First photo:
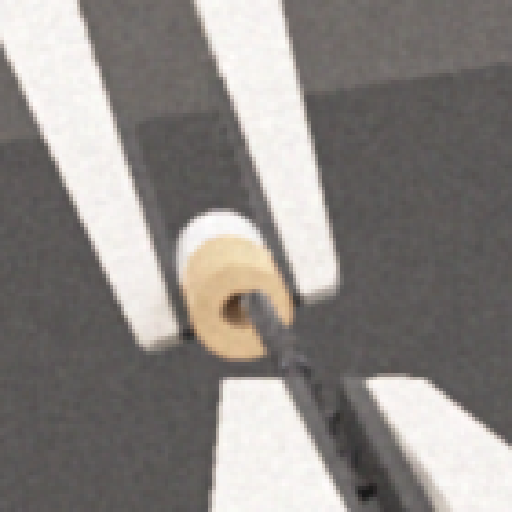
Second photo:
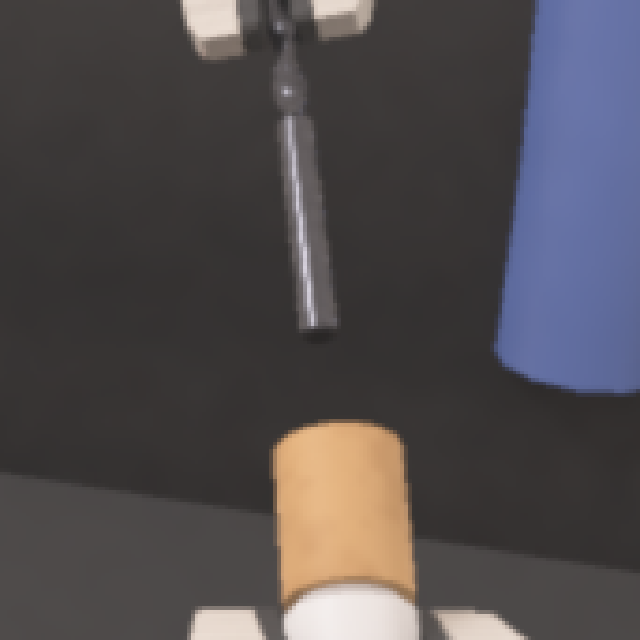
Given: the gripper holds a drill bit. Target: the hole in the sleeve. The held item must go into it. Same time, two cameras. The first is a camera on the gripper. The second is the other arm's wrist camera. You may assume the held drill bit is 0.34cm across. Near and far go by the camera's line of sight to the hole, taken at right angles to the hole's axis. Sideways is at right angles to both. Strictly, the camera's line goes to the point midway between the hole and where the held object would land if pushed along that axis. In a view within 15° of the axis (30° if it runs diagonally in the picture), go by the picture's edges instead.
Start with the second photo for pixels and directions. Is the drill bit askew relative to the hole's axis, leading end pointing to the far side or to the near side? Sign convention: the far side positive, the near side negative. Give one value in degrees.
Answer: 0
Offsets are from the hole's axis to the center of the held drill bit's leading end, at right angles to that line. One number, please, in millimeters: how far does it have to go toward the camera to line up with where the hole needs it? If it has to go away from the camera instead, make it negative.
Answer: -4.1 mm
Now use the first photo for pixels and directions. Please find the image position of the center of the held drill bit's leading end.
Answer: (255, 302)
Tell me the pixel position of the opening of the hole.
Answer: (241, 311)
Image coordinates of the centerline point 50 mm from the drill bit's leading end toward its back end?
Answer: (347, 466)
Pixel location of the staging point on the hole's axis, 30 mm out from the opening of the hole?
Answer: (274, 395)
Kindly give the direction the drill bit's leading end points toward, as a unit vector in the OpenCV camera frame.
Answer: [-0.04, -0.19, 0.98]
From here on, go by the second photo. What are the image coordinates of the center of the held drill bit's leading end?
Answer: (319, 336)
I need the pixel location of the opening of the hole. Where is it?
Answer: (338, 452)
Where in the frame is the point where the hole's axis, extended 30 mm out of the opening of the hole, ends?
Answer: (318, 188)
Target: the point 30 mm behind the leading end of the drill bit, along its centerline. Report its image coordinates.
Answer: (290, 86)
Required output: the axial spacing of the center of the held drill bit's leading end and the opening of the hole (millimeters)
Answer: 10.2 mm
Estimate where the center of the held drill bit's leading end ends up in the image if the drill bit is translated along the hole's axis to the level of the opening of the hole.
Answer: (326, 432)
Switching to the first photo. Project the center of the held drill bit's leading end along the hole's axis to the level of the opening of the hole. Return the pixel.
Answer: (244, 278)
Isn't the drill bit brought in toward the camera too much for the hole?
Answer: Yes
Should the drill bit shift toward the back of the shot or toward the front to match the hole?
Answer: Toward the back
